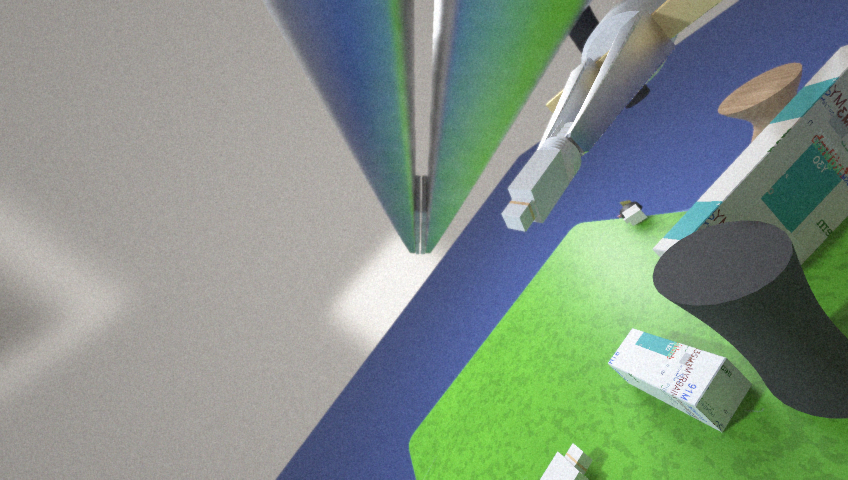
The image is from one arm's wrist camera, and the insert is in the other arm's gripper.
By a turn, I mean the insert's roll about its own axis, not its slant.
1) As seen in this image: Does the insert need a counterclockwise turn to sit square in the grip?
Yes
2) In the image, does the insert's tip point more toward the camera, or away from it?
Toward
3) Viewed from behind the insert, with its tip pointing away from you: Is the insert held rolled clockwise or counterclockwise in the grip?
Counterclockwise
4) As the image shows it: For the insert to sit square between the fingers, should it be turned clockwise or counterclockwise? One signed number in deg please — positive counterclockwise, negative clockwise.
30
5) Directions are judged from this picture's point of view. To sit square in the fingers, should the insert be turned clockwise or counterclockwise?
Counterclockwise
